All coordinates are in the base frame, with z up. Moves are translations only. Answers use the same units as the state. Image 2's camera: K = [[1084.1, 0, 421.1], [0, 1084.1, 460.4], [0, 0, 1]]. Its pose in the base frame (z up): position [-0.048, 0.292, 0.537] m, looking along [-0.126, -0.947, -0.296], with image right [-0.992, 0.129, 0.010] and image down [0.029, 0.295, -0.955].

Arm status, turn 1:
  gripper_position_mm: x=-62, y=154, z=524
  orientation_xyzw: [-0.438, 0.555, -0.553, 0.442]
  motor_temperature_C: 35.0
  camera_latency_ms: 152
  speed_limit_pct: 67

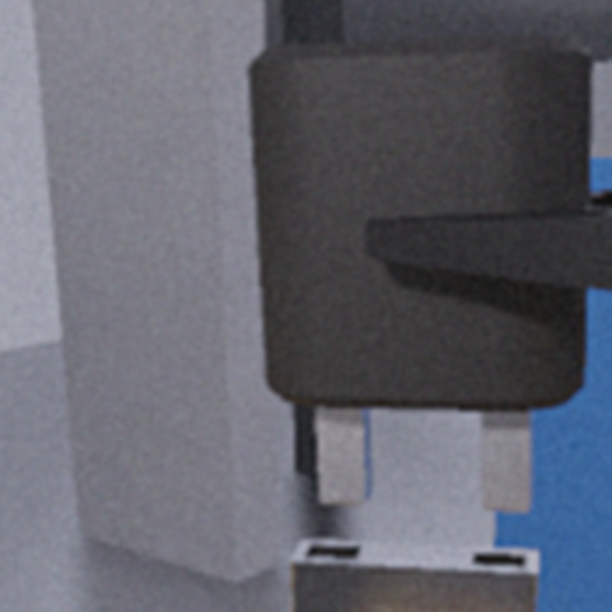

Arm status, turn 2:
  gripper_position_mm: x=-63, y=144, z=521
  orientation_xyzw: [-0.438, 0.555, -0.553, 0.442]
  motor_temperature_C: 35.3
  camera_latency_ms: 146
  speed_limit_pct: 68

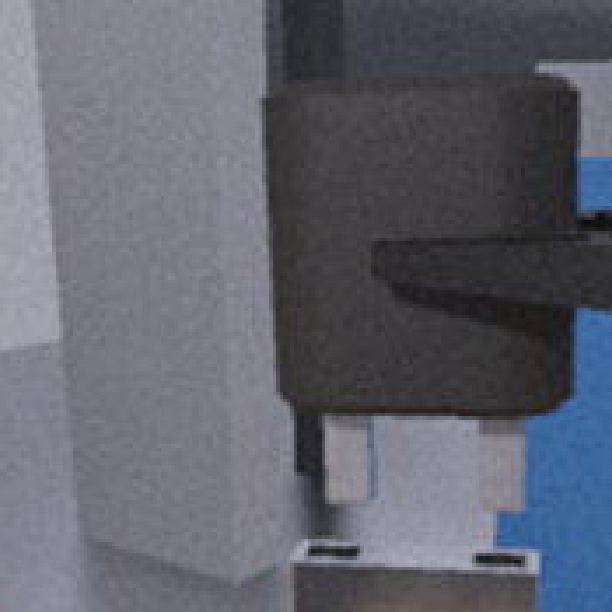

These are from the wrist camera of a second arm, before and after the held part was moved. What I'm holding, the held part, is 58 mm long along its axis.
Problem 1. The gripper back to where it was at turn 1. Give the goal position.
x=-62, y=154, z=524
